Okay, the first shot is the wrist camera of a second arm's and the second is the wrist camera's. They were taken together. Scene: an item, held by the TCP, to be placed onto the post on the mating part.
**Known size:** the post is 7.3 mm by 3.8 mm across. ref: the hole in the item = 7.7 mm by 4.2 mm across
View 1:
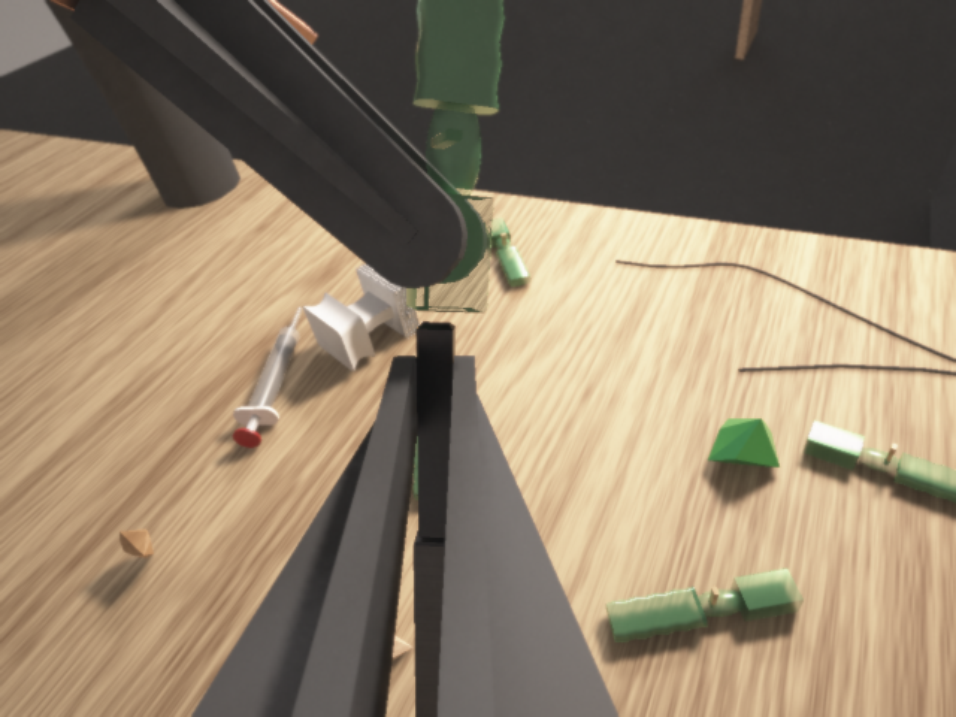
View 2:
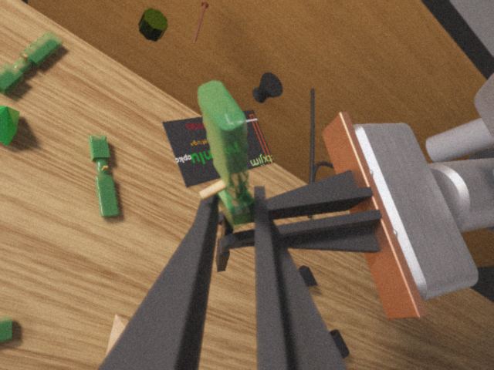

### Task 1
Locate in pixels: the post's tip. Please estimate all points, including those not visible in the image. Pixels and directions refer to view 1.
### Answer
(436, 322)
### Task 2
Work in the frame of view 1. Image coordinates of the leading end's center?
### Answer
(445, 309)
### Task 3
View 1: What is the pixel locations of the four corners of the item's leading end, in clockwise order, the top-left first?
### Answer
(405, 305), (471, 307), (488, 313), (416, 311)
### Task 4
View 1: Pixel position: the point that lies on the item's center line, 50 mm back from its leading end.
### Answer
(460, 23)
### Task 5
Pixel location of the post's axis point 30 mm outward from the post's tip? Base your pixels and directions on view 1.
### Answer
(435, 161)
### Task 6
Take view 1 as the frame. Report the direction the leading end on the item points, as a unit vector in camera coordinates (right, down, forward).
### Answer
[-0.06, 0.98, 0.17]
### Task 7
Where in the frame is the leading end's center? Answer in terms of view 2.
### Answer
(236, 212)
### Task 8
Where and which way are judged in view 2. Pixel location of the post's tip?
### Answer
(228, 220)
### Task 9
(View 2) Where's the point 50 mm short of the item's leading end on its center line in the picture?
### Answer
(227, 151)
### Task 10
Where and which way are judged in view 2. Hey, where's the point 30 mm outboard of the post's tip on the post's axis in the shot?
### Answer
(233, 194)
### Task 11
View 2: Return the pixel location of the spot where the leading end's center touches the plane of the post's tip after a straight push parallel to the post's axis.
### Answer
(236, 214)
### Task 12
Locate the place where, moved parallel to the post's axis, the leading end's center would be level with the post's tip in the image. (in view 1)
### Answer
(445, 327)
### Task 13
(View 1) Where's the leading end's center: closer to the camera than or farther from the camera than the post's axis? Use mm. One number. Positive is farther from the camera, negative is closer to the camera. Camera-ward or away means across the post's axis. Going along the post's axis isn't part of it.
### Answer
-3.8
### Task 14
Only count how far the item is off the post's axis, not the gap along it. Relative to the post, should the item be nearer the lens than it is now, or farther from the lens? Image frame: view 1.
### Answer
Farther
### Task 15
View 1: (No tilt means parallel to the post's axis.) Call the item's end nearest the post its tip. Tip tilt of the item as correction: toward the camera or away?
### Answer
As correction, the tip should be tilted 6.8° away from the camera.
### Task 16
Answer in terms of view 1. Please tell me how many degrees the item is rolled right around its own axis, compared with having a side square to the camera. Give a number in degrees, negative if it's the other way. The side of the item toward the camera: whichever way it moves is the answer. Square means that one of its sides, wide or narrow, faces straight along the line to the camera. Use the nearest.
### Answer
15.7
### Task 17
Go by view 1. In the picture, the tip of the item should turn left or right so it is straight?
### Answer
right
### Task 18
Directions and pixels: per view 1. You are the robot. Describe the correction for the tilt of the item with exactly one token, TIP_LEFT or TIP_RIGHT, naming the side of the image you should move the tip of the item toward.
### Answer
TIP_RIGHT
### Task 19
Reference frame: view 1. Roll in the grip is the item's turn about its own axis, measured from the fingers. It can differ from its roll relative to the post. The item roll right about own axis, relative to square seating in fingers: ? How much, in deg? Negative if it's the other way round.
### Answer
30.0
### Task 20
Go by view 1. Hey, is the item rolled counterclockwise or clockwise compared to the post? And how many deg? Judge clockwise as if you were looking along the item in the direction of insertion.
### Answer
Counterclockwise, 21.7°
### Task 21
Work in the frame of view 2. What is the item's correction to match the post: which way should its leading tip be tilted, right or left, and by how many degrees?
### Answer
Left, 7.3 degrees
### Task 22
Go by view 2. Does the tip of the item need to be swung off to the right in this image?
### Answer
No.
